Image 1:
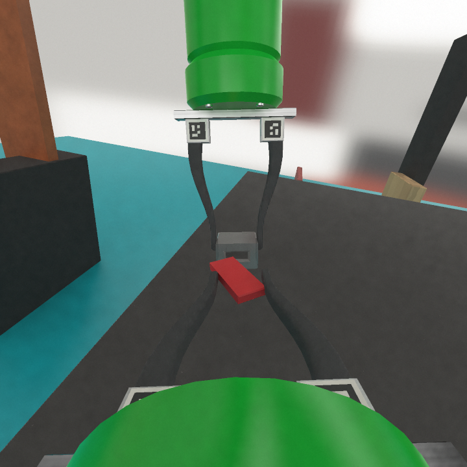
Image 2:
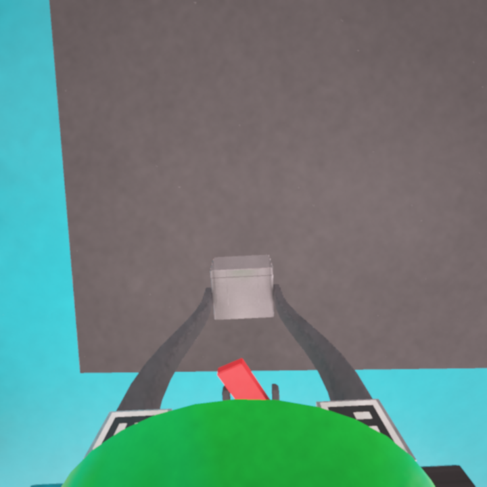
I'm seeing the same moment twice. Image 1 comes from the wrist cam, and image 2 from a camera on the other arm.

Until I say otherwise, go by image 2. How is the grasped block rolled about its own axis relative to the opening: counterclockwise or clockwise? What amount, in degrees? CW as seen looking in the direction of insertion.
3° counterclockwise
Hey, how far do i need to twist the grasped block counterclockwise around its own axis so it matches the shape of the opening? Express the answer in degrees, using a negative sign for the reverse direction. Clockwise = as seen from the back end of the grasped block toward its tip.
-3
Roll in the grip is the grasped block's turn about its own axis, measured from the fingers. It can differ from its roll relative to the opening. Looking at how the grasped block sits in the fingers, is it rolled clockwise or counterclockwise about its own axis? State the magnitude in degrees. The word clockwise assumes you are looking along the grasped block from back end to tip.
1° clockwise
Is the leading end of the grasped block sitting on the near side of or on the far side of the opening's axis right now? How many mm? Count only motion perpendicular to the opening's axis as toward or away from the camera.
9.6 mm to the near side
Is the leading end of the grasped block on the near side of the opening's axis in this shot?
yes
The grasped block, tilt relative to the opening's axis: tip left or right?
left
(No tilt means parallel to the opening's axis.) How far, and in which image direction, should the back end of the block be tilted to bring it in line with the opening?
26° to the left
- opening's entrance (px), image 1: [237, 256]
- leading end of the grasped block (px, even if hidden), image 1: [221, 262]
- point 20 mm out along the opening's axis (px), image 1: [237, 267]
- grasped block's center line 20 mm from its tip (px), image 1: [233, 275]
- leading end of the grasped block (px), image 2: [229, 365]
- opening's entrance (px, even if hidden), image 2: [243, 308]
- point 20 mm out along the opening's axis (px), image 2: [245, 336]
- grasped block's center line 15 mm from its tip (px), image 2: [240, 382]
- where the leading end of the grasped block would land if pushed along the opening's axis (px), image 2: [225, 318]
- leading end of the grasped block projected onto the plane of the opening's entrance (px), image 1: [223, 245]
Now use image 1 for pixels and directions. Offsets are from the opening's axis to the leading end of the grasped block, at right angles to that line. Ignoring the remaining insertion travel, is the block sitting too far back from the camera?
No.
